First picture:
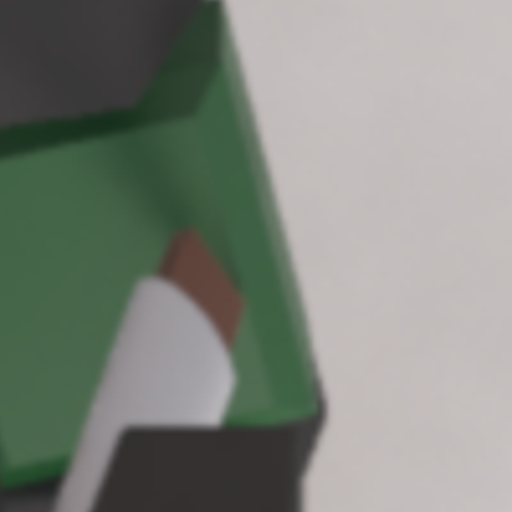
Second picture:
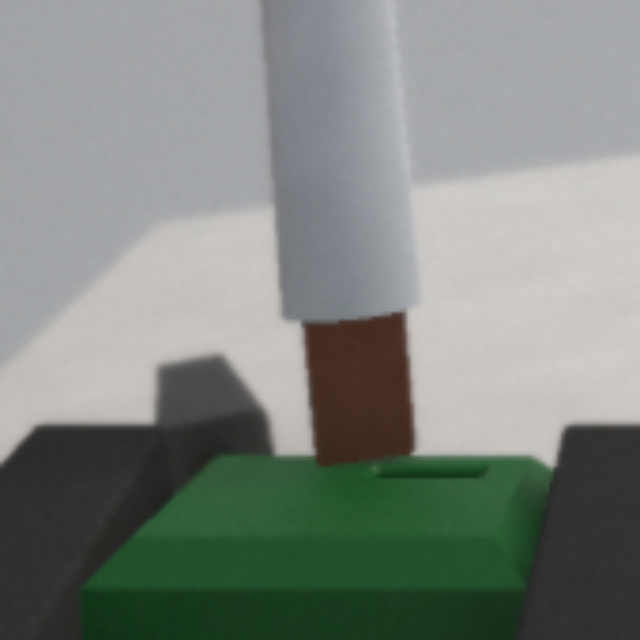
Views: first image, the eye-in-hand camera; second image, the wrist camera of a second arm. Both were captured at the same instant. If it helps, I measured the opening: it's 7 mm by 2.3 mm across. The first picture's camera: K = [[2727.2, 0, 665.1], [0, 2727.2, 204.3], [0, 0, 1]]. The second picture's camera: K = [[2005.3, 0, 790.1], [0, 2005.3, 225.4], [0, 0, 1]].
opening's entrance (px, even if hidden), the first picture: (193, 335)
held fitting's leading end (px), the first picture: (208, 270)
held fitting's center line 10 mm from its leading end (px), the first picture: (183, 340)
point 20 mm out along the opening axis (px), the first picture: (190, 484)
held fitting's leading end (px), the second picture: (365, 456)
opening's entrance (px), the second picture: (426, 471)
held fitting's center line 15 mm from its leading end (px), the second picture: (346, 229)
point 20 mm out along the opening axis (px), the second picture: (417, 152)
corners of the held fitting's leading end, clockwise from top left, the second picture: (314, 458), (413, 444), (417, 453), (317, 468)
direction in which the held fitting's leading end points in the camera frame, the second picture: [0.02, 0.96, 0.29]
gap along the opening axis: 0.4 mm
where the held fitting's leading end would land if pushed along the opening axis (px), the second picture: (366, 462)
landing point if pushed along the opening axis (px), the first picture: (208, 267)
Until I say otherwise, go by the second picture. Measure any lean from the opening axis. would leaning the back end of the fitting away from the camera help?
yes
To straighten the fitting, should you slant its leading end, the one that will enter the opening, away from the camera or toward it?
toward
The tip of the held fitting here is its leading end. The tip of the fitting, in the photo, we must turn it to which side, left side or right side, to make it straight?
left
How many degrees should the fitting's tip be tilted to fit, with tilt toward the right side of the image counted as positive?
-2.6°
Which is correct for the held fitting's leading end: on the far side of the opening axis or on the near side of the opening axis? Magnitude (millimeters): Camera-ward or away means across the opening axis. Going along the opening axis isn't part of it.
far side, 2.8 mm
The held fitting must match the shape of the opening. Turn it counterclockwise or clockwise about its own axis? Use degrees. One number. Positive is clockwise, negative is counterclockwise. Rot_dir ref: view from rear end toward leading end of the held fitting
+19.1
